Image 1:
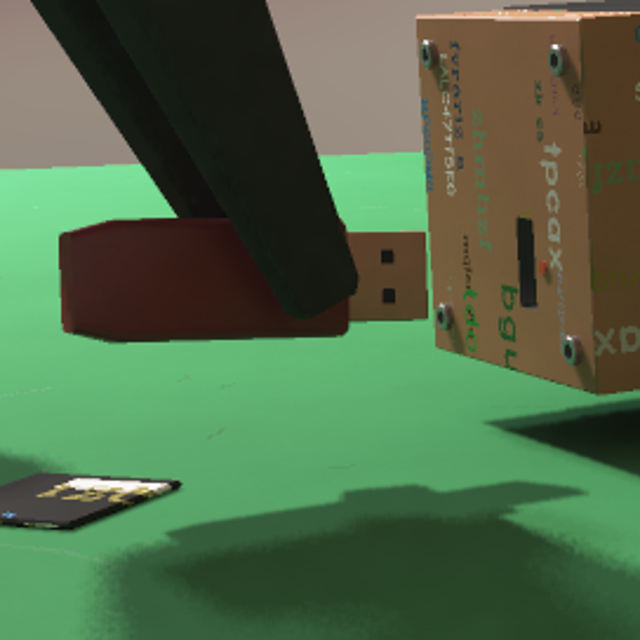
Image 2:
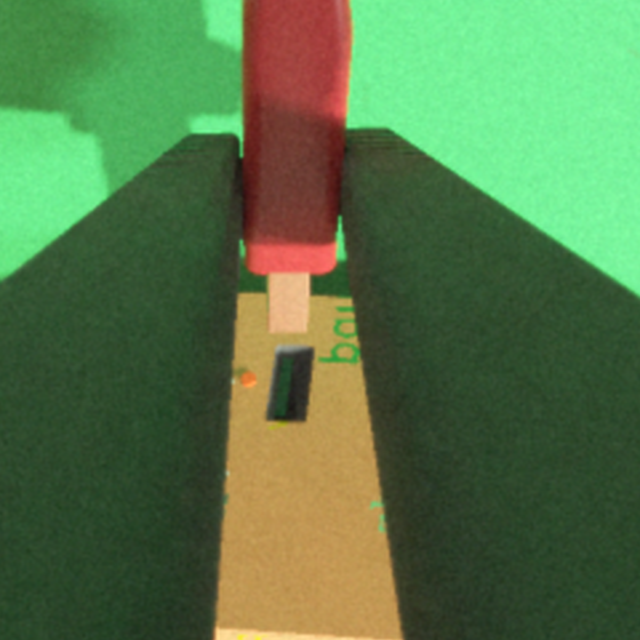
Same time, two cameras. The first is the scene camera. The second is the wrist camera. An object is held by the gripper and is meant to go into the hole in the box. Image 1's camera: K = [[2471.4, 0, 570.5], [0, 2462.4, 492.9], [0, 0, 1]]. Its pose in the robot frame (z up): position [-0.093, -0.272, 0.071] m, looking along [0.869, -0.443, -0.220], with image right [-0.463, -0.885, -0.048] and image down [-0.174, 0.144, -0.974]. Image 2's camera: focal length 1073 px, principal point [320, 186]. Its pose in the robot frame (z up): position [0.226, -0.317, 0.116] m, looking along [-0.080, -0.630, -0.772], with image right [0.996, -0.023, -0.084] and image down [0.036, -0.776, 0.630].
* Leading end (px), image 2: [286, 293]
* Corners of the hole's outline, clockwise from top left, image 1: [515, 216], [532, 219], [537, 311], [520, 307]
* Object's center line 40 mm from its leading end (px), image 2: [294, 12]
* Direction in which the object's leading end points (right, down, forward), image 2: [-0.04, 0.72, 0.69]

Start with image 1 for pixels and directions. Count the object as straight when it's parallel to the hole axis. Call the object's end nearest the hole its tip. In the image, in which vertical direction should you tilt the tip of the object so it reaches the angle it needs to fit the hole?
Up

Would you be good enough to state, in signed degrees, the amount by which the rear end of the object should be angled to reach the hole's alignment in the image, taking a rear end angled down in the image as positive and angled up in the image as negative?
+5°
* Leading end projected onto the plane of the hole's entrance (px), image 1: [526, 264]

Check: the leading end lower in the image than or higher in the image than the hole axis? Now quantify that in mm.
0.0 mm
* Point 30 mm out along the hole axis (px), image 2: [279, 202]
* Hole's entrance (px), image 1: [526, 263]

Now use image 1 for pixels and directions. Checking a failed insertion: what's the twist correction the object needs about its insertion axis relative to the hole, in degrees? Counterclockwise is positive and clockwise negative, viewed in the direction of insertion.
-8°
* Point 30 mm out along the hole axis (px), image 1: [325, 286]

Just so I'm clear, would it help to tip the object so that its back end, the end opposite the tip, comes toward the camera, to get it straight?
Yes

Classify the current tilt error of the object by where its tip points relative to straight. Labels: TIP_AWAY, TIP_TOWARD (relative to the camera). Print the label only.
TIP_TOWARD
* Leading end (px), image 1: [422, 276]
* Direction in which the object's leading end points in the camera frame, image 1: [0.92, -0.05, 0.40]
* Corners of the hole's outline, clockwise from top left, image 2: [276, 344], [315, 346], [306, 423], [264, 421]
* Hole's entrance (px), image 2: [290, 382]
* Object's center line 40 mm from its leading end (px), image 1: [131, 281]
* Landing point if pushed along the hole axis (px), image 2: [291, 382]
